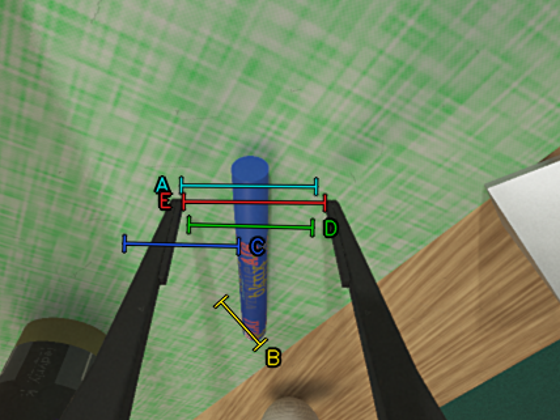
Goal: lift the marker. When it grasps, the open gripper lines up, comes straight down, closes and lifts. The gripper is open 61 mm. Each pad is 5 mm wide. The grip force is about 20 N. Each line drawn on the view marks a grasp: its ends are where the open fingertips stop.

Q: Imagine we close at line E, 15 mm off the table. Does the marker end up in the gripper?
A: No.
